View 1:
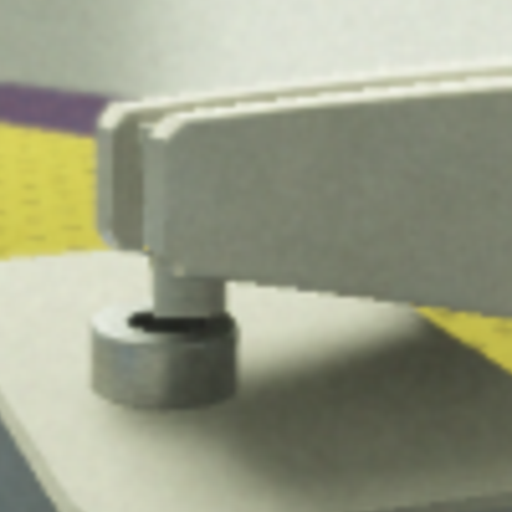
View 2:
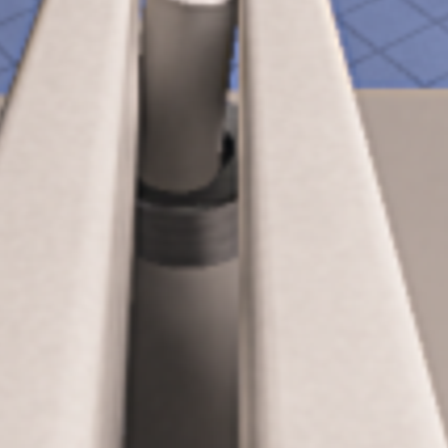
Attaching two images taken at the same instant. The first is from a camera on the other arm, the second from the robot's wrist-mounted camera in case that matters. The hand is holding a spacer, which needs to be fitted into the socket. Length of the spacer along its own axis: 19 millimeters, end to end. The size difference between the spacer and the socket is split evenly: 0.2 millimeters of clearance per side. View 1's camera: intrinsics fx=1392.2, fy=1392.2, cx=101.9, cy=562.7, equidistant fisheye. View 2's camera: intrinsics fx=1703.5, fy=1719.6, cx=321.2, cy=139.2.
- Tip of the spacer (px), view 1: (191, 312)
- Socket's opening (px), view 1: (164, 320)
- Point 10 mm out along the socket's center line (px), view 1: (165, 225)
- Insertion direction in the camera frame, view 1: [0.01, 0.88, 0.48]
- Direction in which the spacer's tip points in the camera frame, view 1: [0.08, 0.95, 0.30]
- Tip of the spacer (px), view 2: (174, 161)
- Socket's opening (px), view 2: (189, 150)
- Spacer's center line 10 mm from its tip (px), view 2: (184, 68)
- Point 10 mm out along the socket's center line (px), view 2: (175, 58)
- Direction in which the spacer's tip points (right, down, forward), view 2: [-0.14, 0.76, 0.63]
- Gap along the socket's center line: 0.9 mm
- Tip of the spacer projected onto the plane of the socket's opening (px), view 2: (175, 169)
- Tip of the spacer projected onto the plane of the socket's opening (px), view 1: (191, 321)
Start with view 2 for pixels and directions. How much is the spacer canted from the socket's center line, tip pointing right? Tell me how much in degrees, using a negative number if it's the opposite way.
-12
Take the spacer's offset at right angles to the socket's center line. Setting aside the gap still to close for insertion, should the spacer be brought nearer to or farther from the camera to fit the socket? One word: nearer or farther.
farther
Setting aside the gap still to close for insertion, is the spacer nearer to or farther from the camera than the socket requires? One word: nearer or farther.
nearer
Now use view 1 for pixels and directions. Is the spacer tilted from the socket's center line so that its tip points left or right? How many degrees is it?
5 deg right
